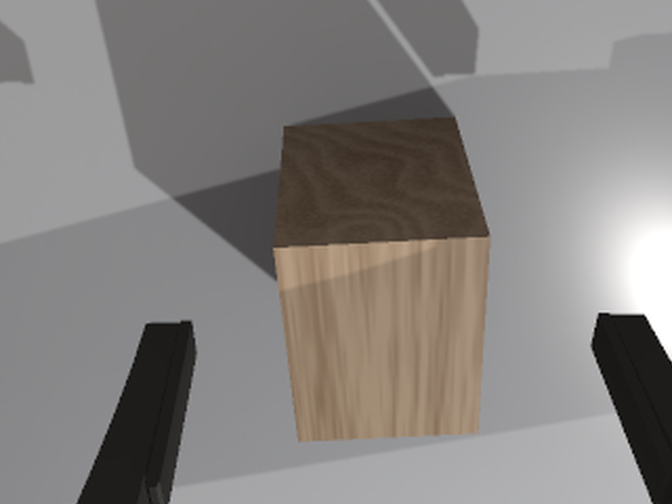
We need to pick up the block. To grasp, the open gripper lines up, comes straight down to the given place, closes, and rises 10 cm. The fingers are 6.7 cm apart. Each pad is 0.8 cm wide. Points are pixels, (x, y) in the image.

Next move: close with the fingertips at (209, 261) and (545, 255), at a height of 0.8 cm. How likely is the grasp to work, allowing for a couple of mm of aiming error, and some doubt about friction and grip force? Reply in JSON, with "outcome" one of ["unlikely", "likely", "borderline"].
{"outcome": "likely"}
